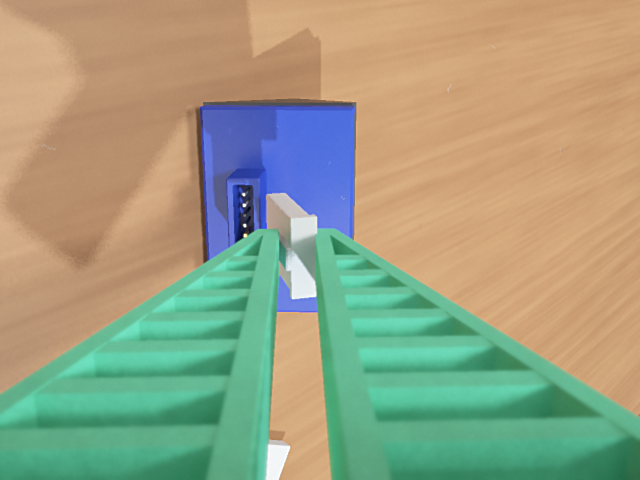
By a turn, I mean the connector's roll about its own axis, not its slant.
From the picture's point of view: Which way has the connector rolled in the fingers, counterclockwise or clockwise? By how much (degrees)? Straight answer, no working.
0°
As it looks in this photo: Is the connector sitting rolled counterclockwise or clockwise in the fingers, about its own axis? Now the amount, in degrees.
0°
